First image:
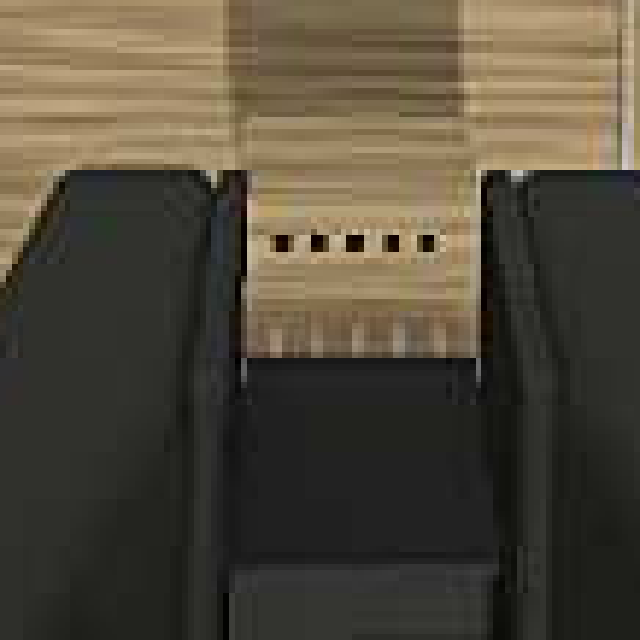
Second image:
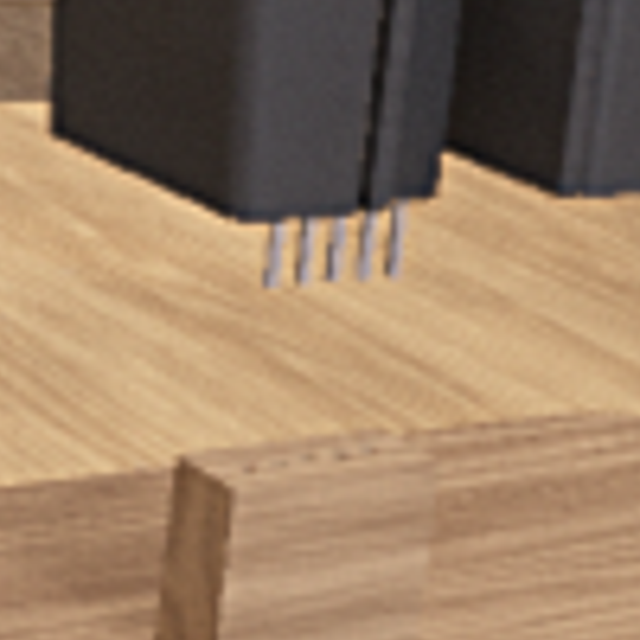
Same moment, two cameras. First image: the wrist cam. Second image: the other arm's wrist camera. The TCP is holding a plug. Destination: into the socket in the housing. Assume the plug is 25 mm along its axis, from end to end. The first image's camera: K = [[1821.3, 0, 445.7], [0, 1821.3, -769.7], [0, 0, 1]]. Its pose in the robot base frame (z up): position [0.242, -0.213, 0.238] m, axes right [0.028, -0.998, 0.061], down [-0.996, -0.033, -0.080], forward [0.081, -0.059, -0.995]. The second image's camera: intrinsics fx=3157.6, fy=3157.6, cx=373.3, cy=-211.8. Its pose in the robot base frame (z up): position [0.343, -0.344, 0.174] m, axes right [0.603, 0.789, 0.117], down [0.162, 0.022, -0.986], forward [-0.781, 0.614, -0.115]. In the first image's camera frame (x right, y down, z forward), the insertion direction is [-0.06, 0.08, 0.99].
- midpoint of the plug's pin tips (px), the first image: [357, 333]
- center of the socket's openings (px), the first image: [355, 244]
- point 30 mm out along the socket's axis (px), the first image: [361, 510]
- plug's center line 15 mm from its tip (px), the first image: [360, 479]
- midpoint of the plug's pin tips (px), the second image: [331, 281]
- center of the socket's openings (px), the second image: [309, 457]
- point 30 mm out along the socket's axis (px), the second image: [361, 19]
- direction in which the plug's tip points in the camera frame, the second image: [-0.11, 0.99, 0.11]
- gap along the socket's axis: 12.2 mm
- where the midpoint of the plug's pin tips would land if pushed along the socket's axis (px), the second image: [310, 457]
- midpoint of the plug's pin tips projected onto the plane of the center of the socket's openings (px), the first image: [355, 241]

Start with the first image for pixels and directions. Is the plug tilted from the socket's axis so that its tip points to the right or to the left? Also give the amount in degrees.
0°

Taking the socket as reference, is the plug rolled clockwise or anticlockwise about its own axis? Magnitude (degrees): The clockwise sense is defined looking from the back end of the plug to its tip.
0°

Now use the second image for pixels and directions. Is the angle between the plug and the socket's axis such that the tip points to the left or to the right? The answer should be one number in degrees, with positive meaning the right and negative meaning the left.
0

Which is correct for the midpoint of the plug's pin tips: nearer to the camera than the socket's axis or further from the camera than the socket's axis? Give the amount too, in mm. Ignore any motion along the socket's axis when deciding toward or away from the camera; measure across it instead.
0.1 mm nearer

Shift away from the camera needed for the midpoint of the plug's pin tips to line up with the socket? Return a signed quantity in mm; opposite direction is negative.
+0.1
